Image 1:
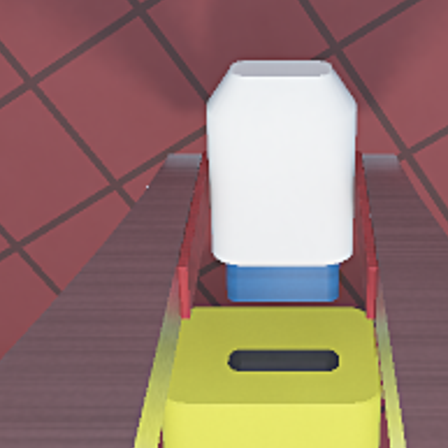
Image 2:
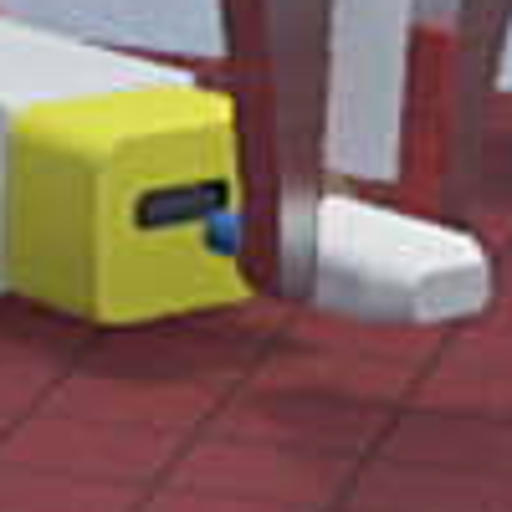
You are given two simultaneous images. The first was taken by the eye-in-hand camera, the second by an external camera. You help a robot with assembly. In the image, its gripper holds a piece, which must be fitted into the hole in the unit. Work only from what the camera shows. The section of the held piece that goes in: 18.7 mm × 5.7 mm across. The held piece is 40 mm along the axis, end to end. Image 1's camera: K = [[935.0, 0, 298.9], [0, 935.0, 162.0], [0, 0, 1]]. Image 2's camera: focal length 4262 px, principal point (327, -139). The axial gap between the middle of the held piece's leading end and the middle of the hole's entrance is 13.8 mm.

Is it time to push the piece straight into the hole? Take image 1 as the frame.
Yes. It's lined up and straight, so guide it straight in.
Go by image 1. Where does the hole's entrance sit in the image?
(283, 360)
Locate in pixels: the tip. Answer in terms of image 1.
(283, 293)
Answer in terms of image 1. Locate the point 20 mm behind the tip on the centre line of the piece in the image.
(282, 187)
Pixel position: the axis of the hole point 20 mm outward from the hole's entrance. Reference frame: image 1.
(282, 261)
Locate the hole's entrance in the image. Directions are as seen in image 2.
(182, 204)
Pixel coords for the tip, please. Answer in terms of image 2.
(248, 225)
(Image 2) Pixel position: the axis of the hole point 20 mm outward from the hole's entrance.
(278, 235)
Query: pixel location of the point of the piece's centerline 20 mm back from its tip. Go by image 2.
(348, 258)
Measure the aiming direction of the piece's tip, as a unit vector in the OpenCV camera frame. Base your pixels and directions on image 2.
[-0.71, -0.17, 0.69]
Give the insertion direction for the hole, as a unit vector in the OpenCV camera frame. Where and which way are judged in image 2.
[-0.71, -0.17, 0.69]
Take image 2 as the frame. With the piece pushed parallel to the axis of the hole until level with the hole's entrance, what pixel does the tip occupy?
(182, 204)
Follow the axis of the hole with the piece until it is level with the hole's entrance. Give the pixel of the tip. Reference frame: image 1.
(283, 360)
